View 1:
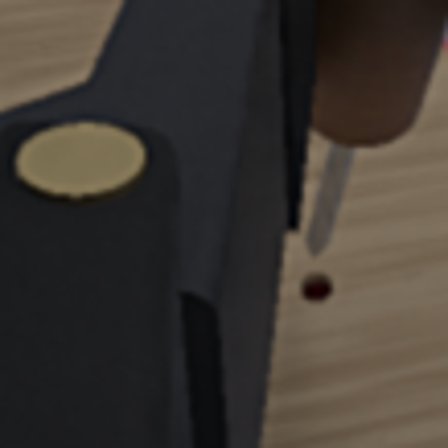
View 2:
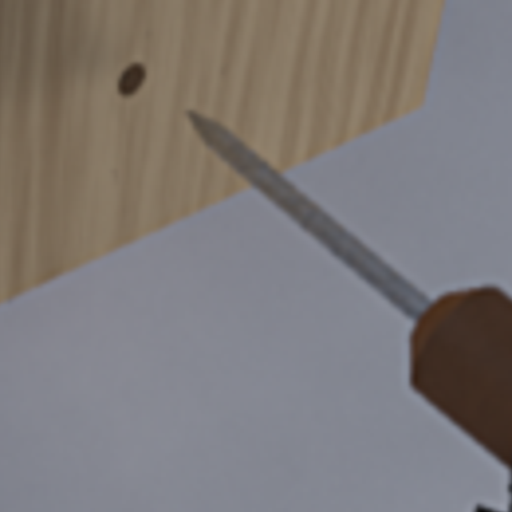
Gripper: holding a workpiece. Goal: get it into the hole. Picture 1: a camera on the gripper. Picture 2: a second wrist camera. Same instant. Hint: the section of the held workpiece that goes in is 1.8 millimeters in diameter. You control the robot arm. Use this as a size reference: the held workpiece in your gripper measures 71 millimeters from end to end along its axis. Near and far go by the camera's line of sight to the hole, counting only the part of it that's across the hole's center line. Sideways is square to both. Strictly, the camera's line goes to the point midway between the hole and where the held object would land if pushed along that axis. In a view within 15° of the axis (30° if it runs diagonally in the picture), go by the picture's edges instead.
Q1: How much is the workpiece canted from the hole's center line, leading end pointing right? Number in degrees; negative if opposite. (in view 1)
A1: -9
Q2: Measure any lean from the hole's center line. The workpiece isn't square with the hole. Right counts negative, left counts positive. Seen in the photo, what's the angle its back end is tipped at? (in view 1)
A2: -9°
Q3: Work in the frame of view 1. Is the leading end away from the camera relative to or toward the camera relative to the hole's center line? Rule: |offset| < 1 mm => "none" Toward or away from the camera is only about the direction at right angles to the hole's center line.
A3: none
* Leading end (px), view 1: [313, 256]
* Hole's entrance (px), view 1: [316, 287]
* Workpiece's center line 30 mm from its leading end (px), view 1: [368, 53]
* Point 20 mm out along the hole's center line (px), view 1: [302, 170]
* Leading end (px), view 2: [186, 110]
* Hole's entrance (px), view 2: [131, 80]
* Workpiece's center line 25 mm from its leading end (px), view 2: [454, 337]
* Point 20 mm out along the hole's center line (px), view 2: [347, 211]
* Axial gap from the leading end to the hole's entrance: 5.1 mm
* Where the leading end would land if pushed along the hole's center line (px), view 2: [135, 79]
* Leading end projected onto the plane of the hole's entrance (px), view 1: [316, 283]
